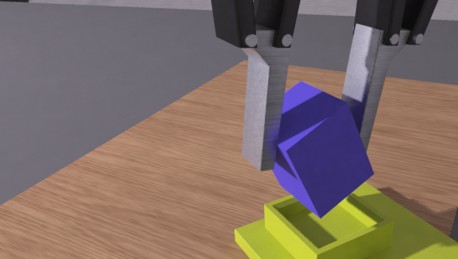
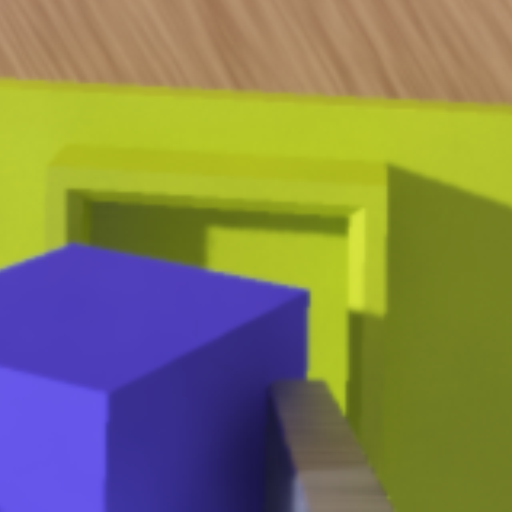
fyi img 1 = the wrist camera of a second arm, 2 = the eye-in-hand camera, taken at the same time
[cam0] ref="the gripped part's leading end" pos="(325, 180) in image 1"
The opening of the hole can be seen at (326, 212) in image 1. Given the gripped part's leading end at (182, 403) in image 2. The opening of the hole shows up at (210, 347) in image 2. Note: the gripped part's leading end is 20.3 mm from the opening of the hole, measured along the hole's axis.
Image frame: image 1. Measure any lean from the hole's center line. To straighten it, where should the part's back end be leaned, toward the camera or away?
It should be leaned away from the camera.

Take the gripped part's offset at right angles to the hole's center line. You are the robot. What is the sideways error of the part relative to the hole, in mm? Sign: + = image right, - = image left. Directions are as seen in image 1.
-1 mm

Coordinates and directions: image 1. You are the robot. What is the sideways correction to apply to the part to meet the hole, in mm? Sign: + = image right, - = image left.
+1 mm

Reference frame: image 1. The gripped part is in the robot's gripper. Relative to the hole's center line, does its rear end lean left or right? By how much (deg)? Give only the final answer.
left, 19°

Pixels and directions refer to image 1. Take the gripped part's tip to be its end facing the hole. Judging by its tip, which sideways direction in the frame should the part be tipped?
Left

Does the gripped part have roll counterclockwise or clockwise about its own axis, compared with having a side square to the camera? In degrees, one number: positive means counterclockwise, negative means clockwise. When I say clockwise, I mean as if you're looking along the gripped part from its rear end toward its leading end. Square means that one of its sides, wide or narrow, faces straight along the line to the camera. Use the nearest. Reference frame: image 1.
22

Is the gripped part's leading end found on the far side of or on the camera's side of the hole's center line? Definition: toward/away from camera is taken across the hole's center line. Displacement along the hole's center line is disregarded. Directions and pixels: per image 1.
camera's side
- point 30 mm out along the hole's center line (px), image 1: (327, 161)
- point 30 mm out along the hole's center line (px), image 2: (186, 431)
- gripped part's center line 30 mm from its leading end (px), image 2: (43, 481)
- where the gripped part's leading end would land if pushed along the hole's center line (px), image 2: (199, 349)
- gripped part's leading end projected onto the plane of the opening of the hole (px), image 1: (324, 213)

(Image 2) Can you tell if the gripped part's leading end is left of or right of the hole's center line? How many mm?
left, 1 mm

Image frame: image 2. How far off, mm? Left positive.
1 mm
